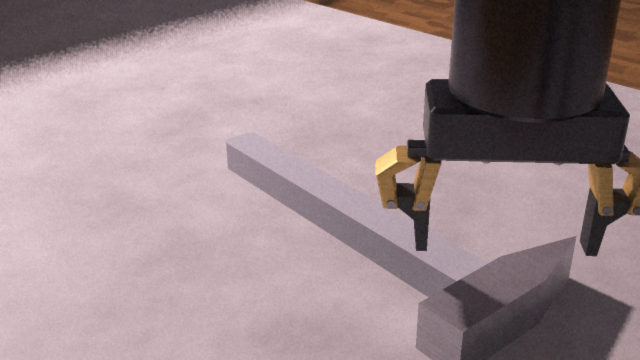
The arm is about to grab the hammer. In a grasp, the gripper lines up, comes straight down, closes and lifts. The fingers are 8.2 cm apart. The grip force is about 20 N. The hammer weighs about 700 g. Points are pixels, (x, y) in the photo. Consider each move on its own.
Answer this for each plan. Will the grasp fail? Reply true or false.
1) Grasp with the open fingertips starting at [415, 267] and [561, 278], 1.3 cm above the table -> true
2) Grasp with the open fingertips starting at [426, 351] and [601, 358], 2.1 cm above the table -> true
